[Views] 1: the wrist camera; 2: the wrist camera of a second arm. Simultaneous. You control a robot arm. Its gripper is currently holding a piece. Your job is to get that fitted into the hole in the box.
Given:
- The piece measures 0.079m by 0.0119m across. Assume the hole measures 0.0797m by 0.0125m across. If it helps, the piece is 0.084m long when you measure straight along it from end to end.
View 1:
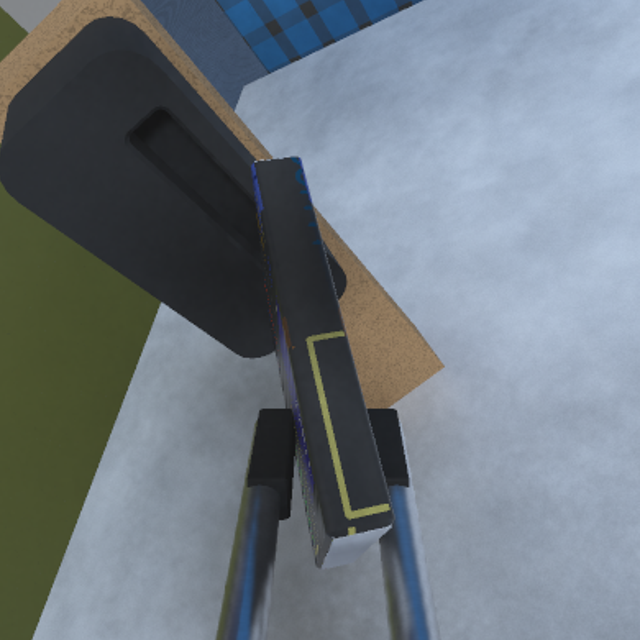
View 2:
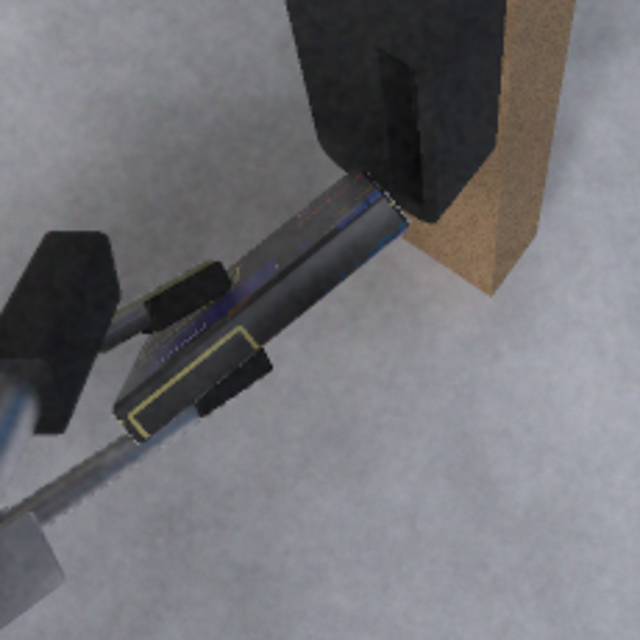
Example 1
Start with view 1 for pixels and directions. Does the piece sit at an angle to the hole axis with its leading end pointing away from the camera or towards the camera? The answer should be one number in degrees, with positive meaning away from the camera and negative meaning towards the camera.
-17
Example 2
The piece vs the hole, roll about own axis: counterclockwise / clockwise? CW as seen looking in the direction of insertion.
Clockwise
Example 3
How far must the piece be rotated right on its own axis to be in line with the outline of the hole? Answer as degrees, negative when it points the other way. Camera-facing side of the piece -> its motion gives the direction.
-30
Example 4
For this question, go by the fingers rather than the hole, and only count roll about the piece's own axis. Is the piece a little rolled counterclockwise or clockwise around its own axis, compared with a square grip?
Clockwise
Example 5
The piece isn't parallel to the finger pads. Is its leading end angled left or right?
Left
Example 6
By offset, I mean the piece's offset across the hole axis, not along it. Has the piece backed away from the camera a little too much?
Yes
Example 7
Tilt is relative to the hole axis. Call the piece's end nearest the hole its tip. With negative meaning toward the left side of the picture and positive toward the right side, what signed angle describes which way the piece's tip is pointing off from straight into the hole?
+13°
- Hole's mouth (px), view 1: (243, 222)
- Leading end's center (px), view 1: (281, 255)
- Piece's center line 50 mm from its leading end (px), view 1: (315, 414)
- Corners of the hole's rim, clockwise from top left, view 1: (125, 140), (161, 107), (328, 280), (301, 302)
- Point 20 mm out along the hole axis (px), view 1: (261, 257)
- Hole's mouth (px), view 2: (400, 136)
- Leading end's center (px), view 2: (382, 190)
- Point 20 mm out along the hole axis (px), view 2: (357, 186)
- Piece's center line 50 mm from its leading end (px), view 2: (242, 302)
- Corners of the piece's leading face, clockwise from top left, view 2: (360, 166), (386, 192), (410, 223), (378, 189)
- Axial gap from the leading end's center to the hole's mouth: 14.0 mm
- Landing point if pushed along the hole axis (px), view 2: (411, 156)
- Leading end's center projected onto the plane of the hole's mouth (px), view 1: (268, 231)
